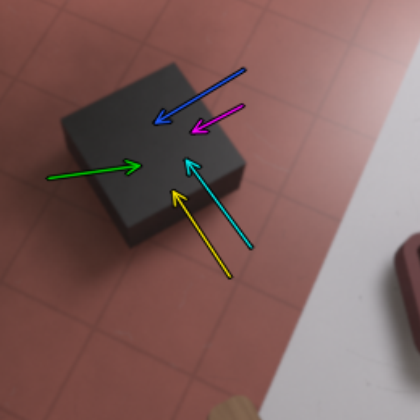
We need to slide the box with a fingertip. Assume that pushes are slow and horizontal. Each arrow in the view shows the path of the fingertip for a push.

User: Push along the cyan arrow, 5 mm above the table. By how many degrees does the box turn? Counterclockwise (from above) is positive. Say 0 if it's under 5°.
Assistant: 21
